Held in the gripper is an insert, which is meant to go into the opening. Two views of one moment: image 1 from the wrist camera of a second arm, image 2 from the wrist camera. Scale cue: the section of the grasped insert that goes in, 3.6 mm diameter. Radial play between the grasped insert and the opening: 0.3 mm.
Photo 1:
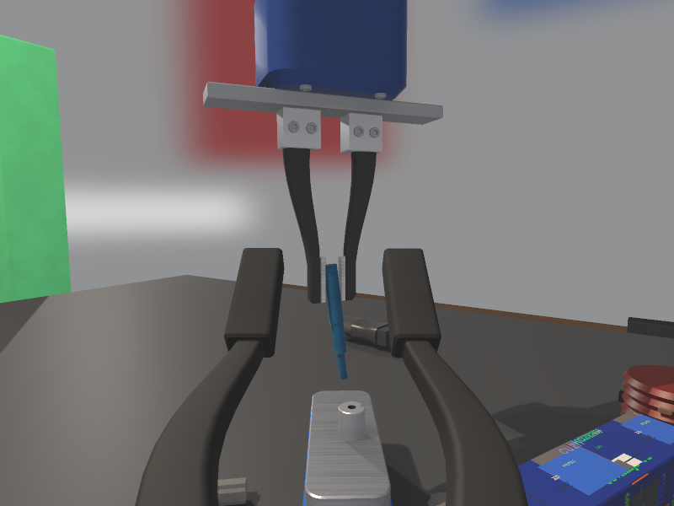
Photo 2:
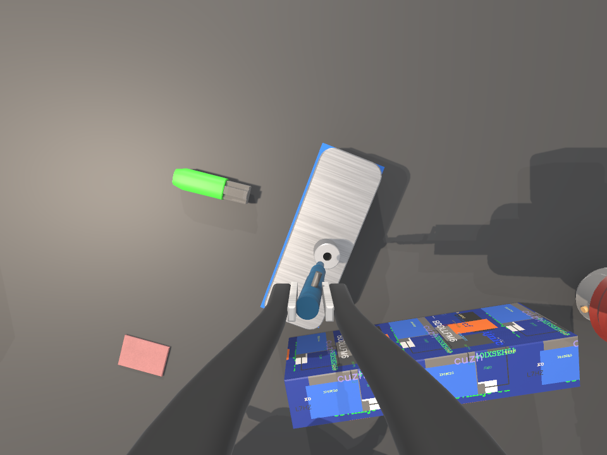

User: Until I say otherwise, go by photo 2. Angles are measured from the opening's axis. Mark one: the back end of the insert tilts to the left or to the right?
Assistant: left
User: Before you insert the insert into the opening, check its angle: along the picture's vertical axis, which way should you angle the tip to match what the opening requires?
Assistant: Up
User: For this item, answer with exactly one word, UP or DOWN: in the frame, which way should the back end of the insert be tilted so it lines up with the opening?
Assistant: DOWN
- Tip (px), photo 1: (343, 378)
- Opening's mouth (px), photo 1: (351, 407)
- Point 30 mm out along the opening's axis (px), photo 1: (351, 347)
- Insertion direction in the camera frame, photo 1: [0.00, 0.99, 0.10]
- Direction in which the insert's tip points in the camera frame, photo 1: [0.12, 0.99, 0.10]
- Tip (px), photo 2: (320, 265)
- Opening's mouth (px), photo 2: (327, 256)
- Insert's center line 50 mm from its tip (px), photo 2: (308, 301)
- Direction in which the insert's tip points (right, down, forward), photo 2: [0.11, -0.09, 0.99]
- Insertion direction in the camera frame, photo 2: [0.00, -0.14, 0.99]
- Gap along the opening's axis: 15 mm
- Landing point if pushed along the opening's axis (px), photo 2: (318, 257)
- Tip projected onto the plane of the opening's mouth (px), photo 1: (343, 408)
